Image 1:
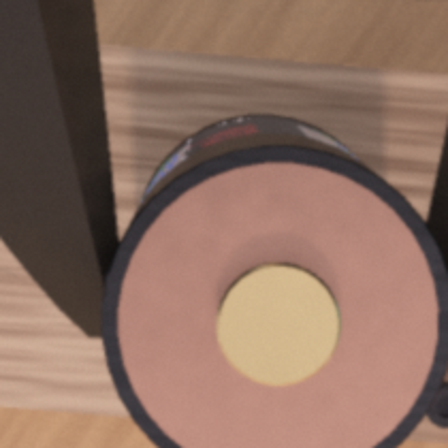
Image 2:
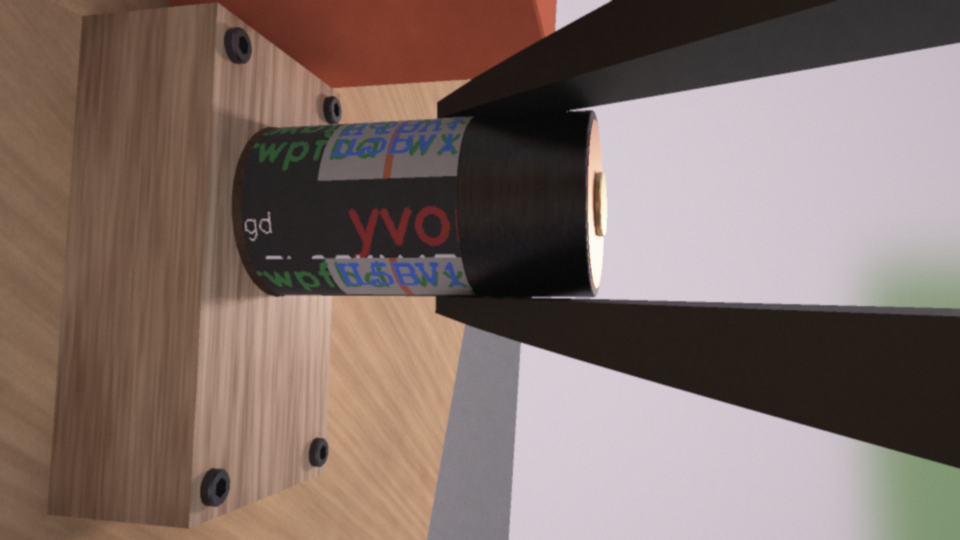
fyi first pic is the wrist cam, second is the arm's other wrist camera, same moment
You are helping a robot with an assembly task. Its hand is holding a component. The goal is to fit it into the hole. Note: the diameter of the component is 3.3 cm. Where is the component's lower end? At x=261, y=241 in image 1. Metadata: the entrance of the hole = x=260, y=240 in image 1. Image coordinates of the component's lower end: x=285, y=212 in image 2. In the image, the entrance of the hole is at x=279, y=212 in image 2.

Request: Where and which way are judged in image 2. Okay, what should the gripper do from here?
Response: It's lined up and straight, so guide it straight in.
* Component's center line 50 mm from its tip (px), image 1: x=274, y=303
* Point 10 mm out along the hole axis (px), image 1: x=262, y=250
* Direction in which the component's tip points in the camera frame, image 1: [0.00, -0.14, 0.99]
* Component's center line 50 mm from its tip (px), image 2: x=535, y=206
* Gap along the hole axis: 1.4 mm
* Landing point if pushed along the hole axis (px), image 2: x=279, y=212
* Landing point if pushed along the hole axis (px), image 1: x=260, y=240
